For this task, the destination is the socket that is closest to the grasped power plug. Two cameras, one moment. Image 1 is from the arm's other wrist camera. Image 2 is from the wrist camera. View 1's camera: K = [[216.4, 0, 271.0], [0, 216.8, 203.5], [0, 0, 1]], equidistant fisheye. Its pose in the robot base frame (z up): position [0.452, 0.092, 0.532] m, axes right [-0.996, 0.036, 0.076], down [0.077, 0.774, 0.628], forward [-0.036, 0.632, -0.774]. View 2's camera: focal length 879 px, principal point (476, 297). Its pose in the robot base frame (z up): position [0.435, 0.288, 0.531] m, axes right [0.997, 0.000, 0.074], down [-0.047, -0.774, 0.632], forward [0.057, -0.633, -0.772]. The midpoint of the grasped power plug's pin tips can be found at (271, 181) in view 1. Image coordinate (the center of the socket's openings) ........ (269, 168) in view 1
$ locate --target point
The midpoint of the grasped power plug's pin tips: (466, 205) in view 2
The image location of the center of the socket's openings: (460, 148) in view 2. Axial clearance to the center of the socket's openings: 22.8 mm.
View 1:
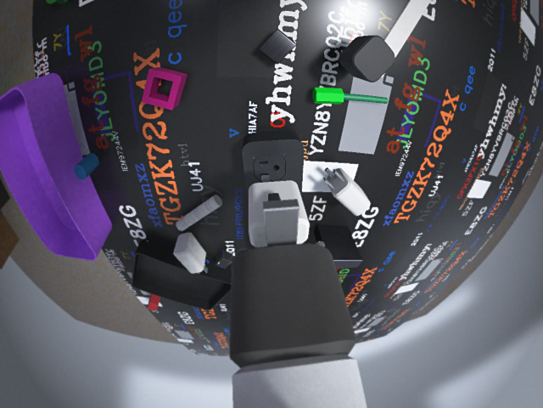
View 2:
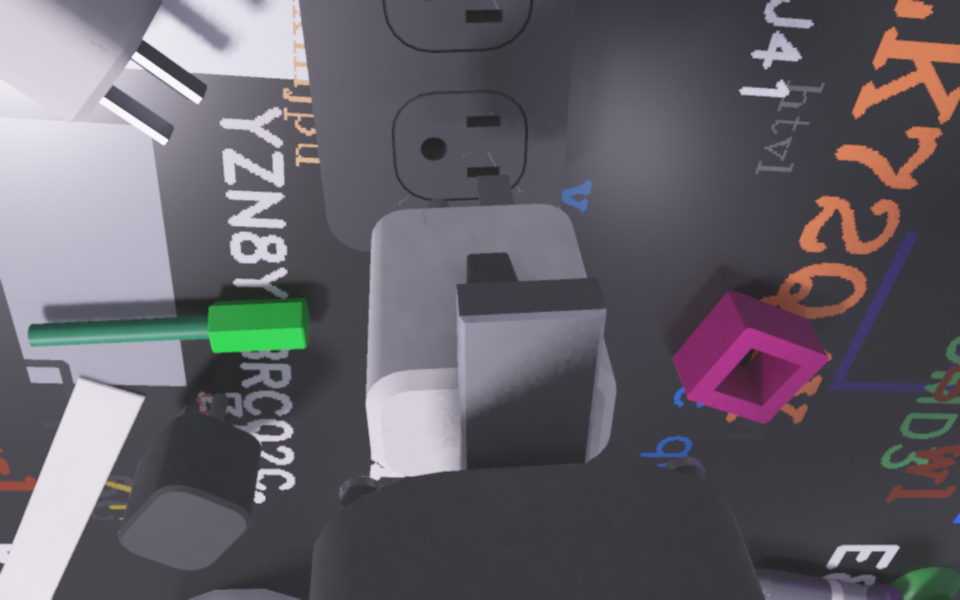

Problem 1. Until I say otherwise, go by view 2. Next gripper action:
It's lined up and straight, so push it straight in.
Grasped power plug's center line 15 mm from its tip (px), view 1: (273, 192)
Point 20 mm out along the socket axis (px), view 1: (271, 180)
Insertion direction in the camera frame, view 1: [-0.08, -0.63, 0.77]
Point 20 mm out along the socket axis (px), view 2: (466, 197)
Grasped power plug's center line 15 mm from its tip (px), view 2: (472, 249)
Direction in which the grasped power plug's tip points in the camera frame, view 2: [-0.07, -0.63, 0.77]
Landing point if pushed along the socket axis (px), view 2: (460, 148)
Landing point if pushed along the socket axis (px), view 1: (269, 168)
